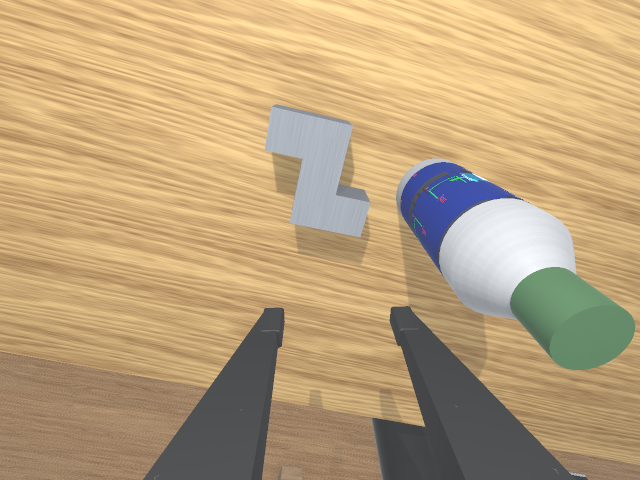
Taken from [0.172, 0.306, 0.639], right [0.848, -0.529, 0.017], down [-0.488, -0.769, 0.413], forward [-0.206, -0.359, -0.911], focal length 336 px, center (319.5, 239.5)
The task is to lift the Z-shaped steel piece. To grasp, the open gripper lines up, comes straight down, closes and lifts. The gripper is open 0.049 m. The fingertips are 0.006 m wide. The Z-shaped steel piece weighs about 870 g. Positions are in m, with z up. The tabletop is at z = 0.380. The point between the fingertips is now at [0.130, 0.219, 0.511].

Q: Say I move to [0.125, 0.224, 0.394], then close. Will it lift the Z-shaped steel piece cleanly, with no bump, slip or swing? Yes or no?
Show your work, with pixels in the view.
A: Open fingertips: [287, 221] and [350, 221]
Their height above the table: 0.014 m
Way in: a finger hits the Z-shaped steel piece at [354, 224].
Answer: No

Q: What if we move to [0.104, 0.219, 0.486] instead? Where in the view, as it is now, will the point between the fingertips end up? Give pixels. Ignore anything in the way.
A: [294, 307]

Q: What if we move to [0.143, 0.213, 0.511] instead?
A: [367, 311]
